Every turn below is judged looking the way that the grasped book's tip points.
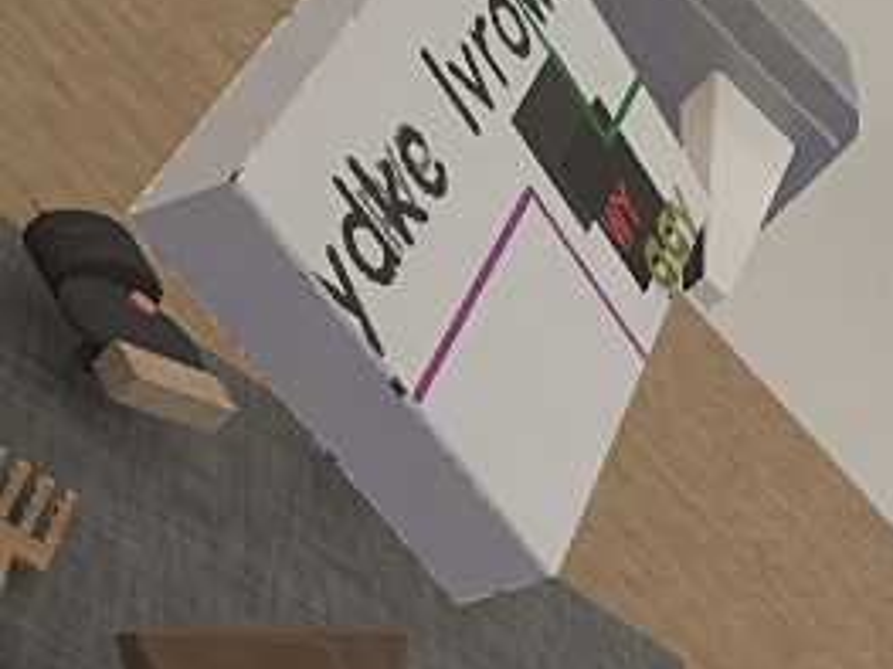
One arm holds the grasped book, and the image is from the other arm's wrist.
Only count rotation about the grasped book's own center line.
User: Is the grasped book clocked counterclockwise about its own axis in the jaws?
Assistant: Yes

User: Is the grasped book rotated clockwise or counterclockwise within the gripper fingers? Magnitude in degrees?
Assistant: Counterclockwise, 18 degrees
